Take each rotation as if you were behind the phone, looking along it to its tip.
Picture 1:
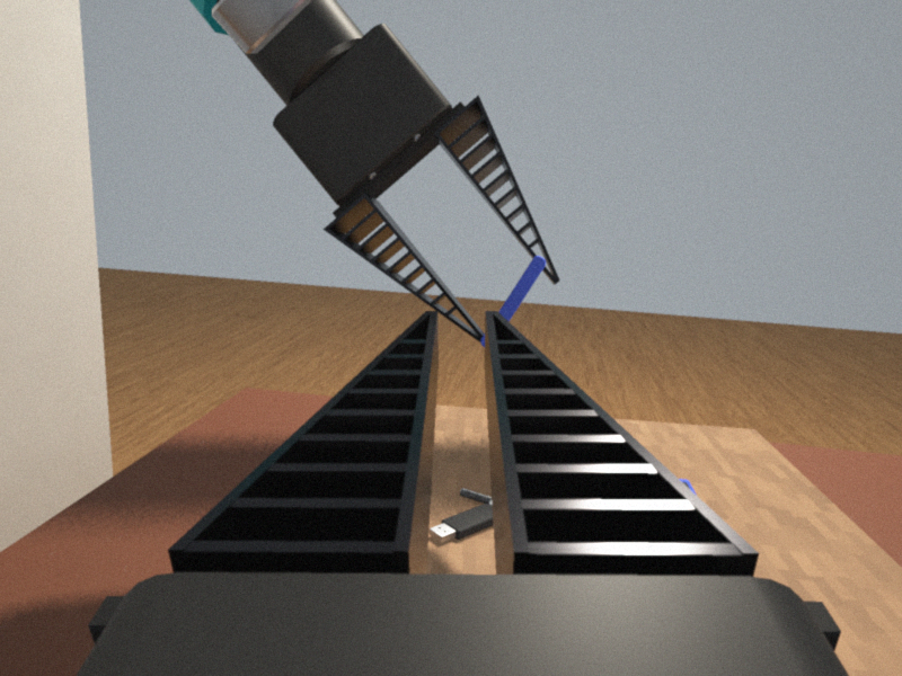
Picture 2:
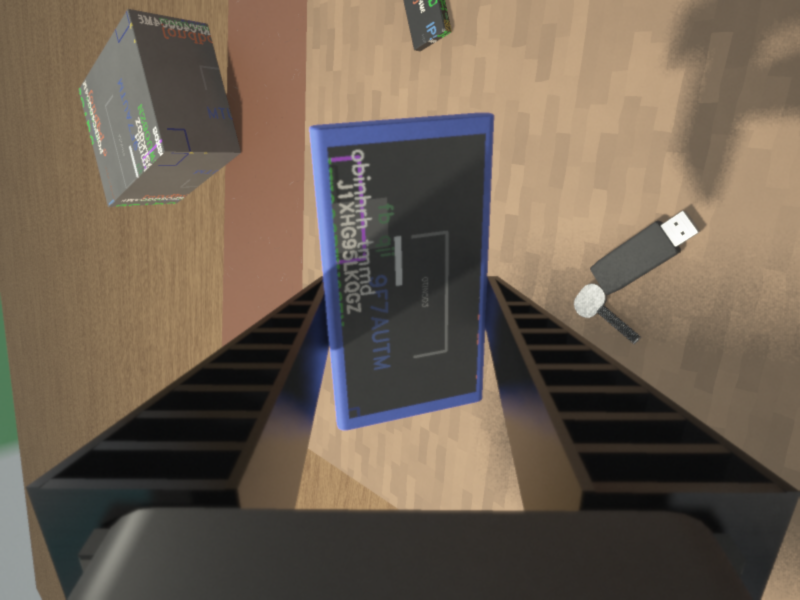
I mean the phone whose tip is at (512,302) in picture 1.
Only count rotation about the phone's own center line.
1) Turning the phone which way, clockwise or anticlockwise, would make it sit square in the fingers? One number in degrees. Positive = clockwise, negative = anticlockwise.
-18

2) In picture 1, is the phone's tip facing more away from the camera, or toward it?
toward

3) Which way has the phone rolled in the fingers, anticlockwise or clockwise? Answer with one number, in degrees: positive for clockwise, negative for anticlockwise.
18
